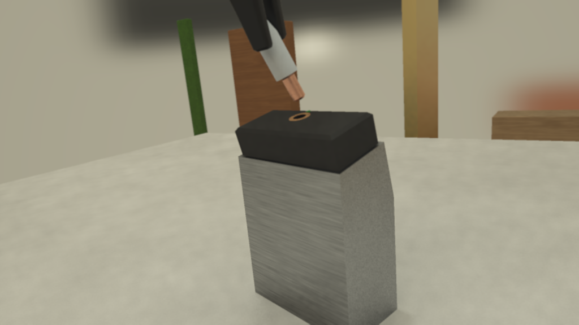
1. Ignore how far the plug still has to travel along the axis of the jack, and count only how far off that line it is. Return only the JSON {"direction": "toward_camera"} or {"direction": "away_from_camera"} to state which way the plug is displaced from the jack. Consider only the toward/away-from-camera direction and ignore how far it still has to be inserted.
{"direction": "toward_camera"}

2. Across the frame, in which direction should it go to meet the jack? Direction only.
left

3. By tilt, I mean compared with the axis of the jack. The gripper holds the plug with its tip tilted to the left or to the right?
The tip is tilted to the right.

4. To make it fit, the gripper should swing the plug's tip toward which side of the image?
Left

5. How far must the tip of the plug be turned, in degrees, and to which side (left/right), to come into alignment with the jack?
14 degrees, left
